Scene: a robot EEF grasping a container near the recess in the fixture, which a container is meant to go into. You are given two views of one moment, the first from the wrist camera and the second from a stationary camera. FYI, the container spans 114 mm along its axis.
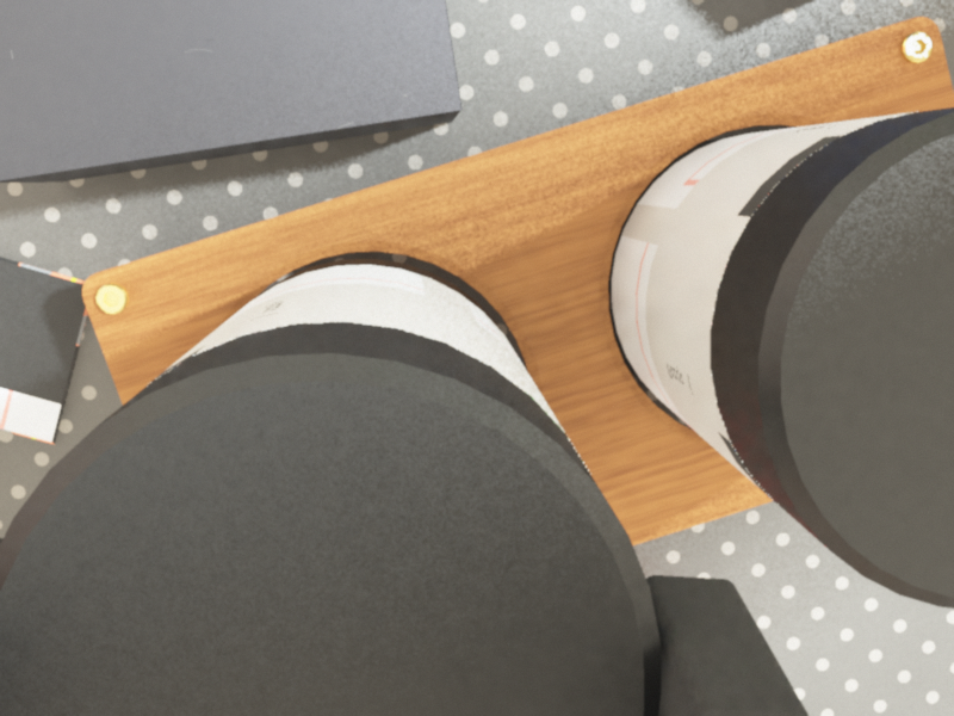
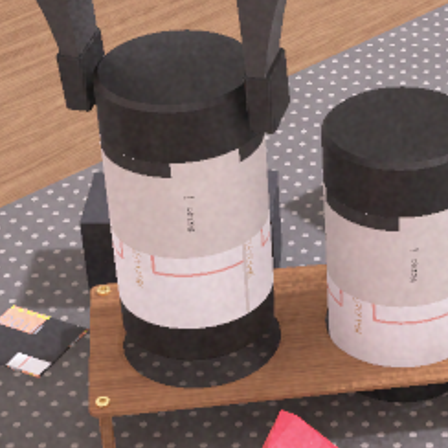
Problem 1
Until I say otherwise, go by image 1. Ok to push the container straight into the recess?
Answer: Yes. It's lined up and straight, so push it straight in.
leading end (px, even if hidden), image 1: (366, 420)
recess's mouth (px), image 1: (371, 414)
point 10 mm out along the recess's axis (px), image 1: (370, 425)
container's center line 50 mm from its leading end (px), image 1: (354, 495)
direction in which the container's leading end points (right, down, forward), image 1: [-0.07, -0.16, 0.98]
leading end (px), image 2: (199, 315)
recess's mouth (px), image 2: (202, 335)
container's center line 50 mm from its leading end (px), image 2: (190, 212)
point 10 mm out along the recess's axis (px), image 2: (200, 316)
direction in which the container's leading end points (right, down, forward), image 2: [0.00, 0.83, 0.55]
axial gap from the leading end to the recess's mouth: 0.9 cm
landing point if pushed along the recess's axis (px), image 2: (201, 334)
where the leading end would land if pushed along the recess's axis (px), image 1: (368, 410)
